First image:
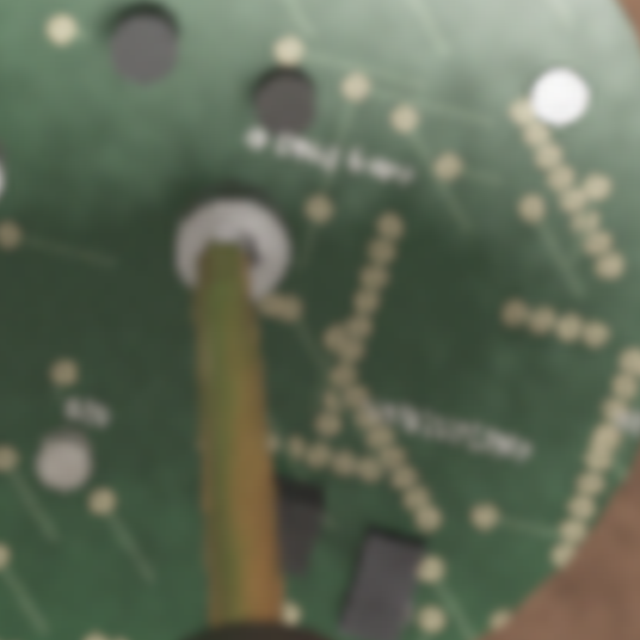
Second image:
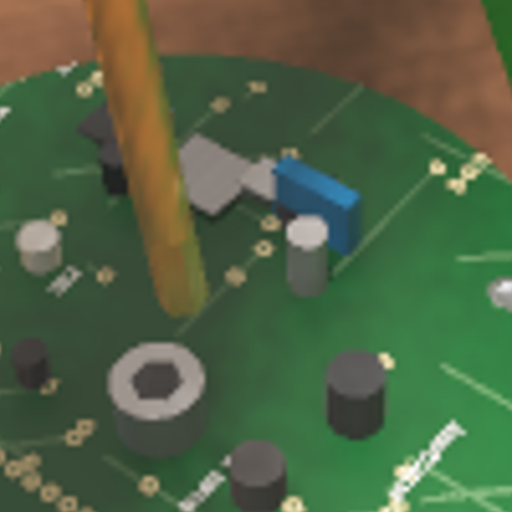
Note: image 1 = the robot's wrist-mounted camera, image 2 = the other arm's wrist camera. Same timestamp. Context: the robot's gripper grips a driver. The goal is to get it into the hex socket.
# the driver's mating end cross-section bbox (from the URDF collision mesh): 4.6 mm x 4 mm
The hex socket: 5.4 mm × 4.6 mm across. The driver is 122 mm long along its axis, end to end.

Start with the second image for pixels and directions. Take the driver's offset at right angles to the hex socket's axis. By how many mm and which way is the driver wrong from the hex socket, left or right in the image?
3 mm right
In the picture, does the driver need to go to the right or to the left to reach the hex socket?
It needs to go to the left.
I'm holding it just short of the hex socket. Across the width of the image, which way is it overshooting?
To the right.
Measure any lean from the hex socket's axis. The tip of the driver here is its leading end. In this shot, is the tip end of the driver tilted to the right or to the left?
It's tilted to the right.
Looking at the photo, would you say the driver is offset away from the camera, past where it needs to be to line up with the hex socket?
No
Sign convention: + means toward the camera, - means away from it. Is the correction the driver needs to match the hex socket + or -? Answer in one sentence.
The correction is -.
